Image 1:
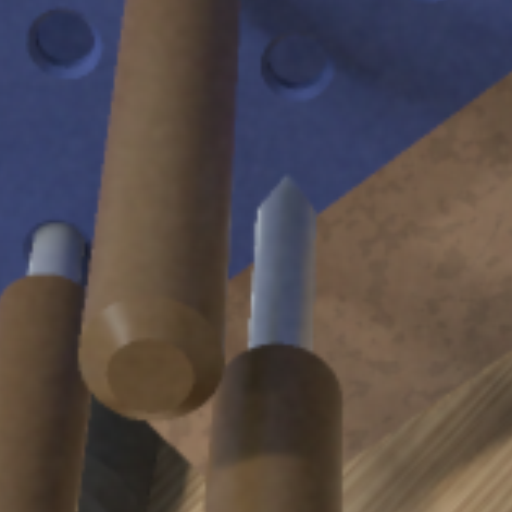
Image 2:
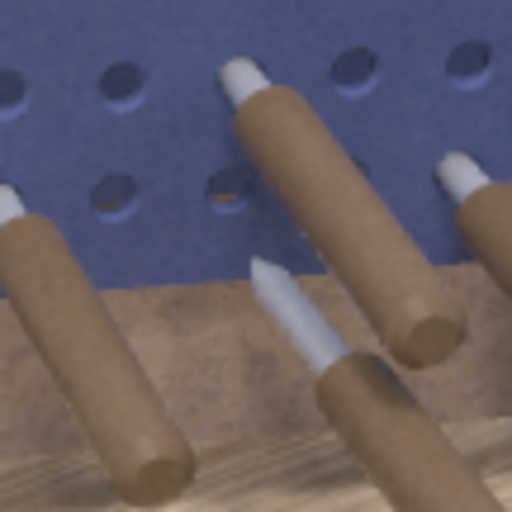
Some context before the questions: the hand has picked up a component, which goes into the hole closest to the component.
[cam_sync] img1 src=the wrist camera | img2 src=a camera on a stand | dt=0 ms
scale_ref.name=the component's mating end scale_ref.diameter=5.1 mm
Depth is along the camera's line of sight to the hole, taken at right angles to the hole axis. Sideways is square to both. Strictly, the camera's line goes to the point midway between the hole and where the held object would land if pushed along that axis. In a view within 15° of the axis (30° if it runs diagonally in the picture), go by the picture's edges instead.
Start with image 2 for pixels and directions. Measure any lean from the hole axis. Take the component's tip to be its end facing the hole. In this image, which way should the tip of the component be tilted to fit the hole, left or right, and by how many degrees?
Right, 2 degrees
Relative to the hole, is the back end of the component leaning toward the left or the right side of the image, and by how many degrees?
Toward the right side, 2 degrees
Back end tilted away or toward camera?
toward
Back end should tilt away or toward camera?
away
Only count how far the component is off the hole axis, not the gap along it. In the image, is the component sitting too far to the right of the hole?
No
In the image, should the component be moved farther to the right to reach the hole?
Yes
